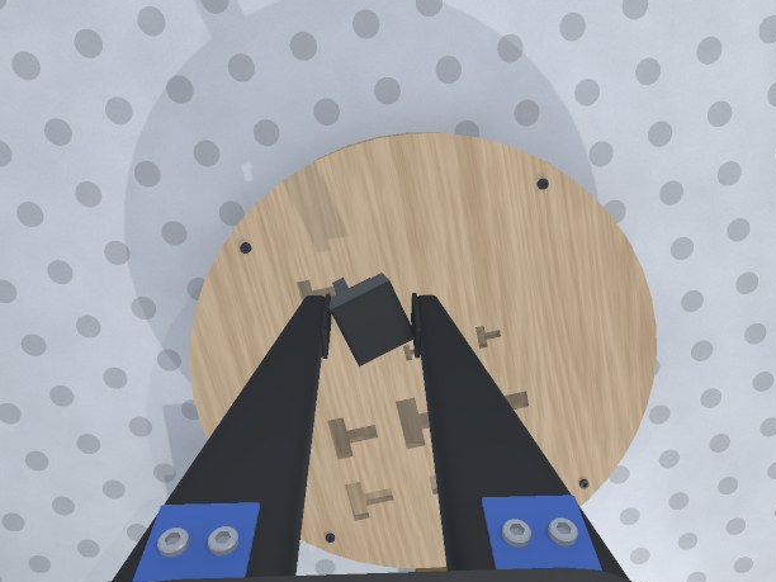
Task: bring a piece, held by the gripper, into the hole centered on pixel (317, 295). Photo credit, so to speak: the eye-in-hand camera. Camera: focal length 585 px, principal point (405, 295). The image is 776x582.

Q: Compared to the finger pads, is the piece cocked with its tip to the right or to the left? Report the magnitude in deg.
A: Left, 7°
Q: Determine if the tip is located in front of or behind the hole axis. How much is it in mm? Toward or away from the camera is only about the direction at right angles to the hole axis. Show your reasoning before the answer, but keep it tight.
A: Tip at (356, 290), hole at (317, 295)
Gap along the axis ≈ 11.5 mm
Pushed straight in, it lands at (356, 282)
Its miss has a component of 20.5 px toward the viewer
Scale that way ≈ 2.44 px/mm
Offset = 20.5 / 2.44 = 8.4 mm
Answer: In front, 8.4 mm
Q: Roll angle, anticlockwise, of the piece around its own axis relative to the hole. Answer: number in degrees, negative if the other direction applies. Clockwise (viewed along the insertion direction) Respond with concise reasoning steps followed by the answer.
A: Across its tip, its midline runs from (340, 298) to (372, 282)
Matched to the hole, that would run from (338, 294) to (373, 286)
So it's rolled about 13° anticlockwise
Answer: 13
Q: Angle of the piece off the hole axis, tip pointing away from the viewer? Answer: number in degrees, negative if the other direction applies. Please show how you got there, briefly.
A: Tip at (356, 290)
50 mm back along its center line: (372, 320)
If it were straight, that would be at (351, 336)
The difference has a component of 19.4 px toward the viewer
At about 3.23 px/mm, that's 19.4 / 3.23 = 6.0 mm
Its tail end leans asin(6.0 / 50) = 7° that way, so its tip points away from the viewer
Answer: 7
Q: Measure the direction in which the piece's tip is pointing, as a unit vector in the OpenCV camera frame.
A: [-0.17, -0.18, 0.97]
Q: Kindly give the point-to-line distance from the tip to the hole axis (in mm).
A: 16.3 mm
